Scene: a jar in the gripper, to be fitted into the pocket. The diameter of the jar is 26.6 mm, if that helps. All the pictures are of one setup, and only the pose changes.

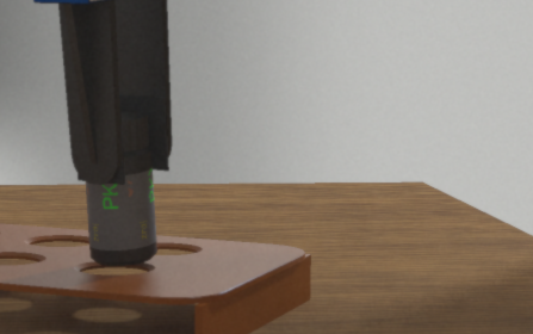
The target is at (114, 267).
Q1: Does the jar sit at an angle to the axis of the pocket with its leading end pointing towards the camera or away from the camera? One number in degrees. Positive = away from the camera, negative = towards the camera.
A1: +4
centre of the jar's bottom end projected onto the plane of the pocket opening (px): (123, 265)

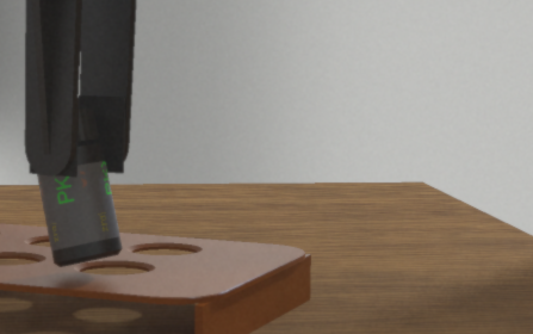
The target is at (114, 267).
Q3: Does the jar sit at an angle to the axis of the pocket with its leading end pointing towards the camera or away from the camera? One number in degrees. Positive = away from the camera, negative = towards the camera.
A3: -10
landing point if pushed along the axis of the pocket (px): (89, 275)
